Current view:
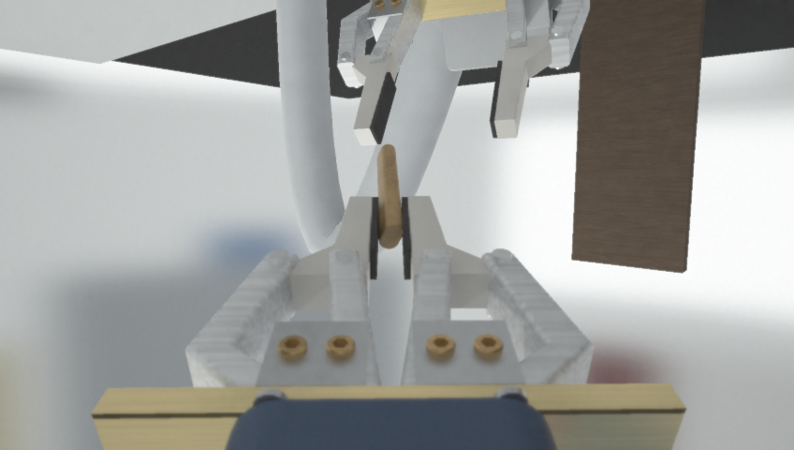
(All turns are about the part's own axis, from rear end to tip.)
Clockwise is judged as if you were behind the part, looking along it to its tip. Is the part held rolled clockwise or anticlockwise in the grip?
Clockwise
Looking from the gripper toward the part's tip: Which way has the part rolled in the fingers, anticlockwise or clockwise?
Clockwise
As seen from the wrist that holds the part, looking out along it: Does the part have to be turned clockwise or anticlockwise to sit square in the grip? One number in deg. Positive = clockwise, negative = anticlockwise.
-23
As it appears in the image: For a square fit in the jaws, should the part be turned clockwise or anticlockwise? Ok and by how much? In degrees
23° anticlockwise
